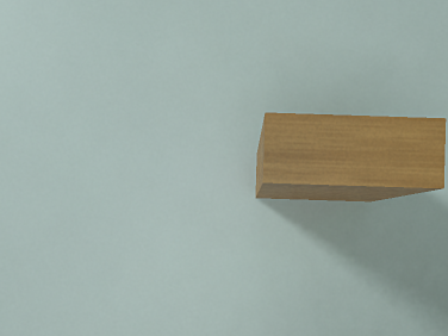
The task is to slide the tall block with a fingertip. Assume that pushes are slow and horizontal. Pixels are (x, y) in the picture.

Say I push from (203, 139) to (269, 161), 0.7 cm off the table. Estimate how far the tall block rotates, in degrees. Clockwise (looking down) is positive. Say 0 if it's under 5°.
0
